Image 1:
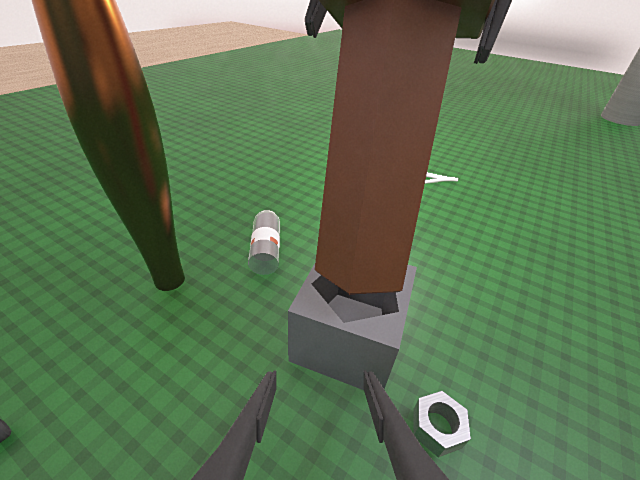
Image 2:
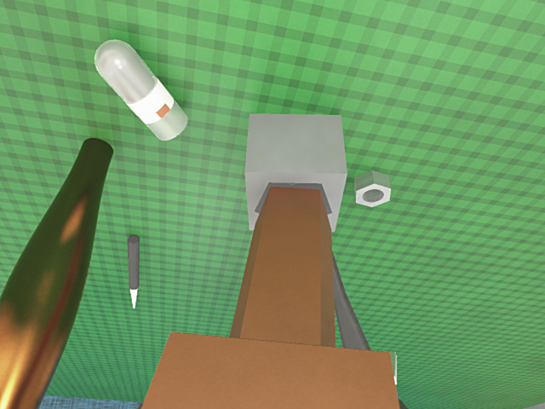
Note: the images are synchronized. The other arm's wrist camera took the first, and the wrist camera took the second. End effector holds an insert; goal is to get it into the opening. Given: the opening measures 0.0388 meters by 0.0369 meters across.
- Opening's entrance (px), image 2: (293, 204)
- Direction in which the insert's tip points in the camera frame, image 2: [0.10, -0.53, 0.84]
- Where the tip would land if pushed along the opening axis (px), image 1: (357, 287)
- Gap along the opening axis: 6.2 mm

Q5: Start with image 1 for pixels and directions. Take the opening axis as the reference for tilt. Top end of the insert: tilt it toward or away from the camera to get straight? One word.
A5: toward

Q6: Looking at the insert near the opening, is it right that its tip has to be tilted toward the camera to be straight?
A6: No
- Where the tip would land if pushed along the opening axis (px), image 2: (293, 204)
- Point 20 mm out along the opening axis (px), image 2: (294, 239)
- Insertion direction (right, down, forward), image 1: [-0.06, 0.77, 0.64]
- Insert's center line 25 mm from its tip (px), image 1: (368, 220)
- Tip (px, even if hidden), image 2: (293, 215)
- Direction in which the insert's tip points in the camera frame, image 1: [-0.11, 0.94, 0.31]
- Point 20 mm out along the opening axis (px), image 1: (364, 253)
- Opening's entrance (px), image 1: (357, 287)
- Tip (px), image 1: (359, 277)

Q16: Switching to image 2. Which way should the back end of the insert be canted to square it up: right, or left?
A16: It should be canted right.

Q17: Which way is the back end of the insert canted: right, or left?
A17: It's canted left.
